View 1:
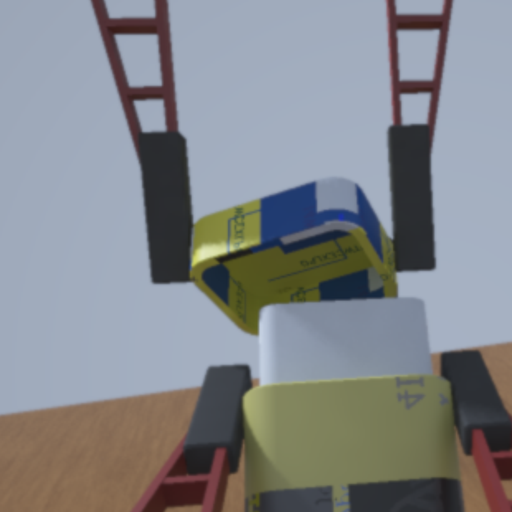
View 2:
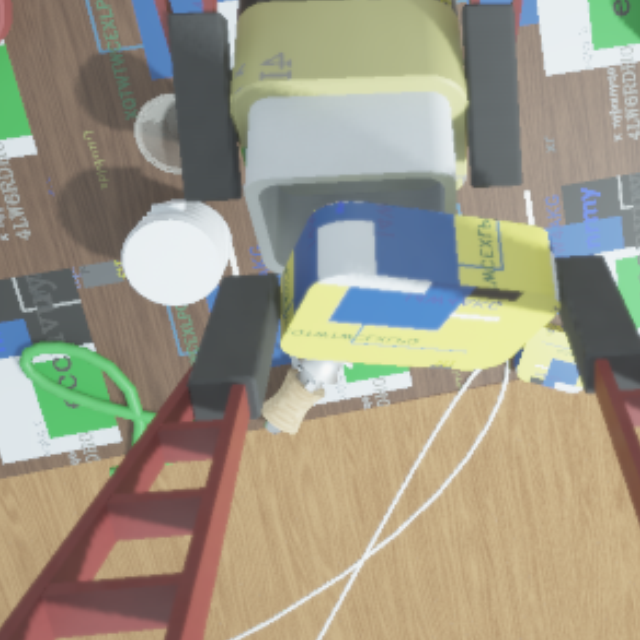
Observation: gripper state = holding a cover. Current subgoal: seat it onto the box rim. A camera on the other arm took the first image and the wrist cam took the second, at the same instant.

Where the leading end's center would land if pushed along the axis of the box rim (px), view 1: (299, 326)
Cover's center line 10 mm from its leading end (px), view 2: (418, 312)
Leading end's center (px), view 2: (415, 260)
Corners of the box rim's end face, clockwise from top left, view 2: (240, 179), (457, 169), (457, 264), (267, 275)

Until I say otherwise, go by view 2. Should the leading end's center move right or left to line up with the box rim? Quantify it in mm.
Left, 10.0 mm

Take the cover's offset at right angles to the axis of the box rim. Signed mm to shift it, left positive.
10.0 mm

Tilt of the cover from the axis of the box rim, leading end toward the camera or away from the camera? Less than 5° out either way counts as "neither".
Toward

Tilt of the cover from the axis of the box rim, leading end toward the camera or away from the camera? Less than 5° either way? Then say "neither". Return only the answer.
Toward
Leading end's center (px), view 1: (297, 285)
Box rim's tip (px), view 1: (344, 328)

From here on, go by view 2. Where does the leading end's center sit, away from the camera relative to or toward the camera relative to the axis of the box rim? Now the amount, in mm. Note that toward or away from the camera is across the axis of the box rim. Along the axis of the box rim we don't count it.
Toward, 3.1 mm
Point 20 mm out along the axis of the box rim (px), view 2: (359, 317)
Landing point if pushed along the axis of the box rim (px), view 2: (412, 213)

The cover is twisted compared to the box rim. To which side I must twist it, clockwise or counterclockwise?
Counterclockwise
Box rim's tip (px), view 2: (357, 225)

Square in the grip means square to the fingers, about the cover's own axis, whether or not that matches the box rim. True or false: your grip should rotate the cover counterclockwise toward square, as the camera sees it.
True

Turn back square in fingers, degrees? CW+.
-21°

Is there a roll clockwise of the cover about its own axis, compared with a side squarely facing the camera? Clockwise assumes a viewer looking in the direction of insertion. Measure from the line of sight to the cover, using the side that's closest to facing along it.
Yes
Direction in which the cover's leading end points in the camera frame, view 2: [-0.10, -0.90, 0.43]
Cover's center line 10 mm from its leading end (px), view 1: (297, 251)
